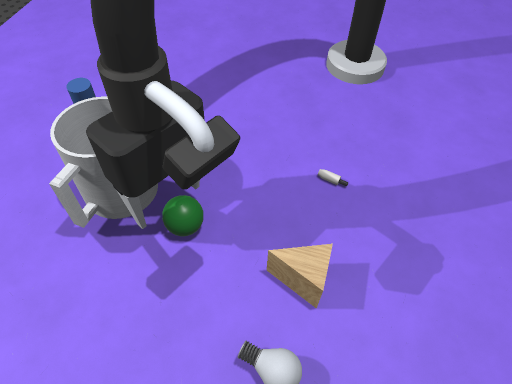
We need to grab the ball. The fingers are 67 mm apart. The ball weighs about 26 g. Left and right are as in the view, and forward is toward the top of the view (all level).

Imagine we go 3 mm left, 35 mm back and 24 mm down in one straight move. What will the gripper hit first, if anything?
The ball
